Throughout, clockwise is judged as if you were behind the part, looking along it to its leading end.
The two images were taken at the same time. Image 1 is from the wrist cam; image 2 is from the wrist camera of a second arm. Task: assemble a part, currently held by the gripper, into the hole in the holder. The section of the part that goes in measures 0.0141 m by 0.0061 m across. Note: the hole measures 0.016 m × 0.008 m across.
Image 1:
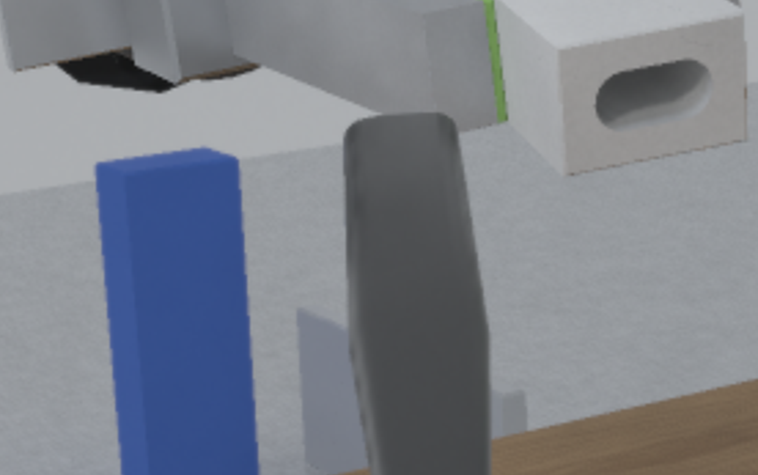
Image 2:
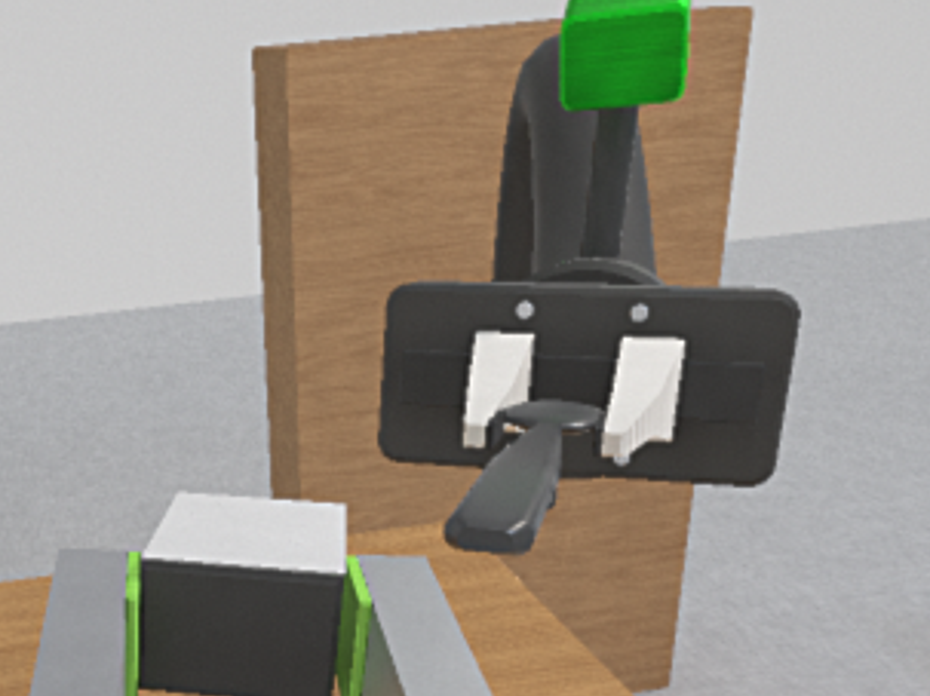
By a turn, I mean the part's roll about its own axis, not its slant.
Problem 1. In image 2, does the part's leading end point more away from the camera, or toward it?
toward
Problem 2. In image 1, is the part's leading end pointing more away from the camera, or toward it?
away
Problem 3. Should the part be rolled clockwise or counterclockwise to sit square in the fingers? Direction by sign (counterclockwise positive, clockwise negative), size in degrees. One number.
-1
